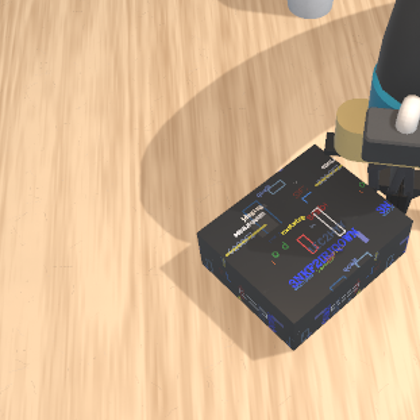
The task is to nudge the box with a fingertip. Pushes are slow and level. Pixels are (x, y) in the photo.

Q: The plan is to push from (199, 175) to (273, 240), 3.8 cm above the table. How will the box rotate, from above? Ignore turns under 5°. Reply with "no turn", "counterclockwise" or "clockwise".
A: counterclockwise
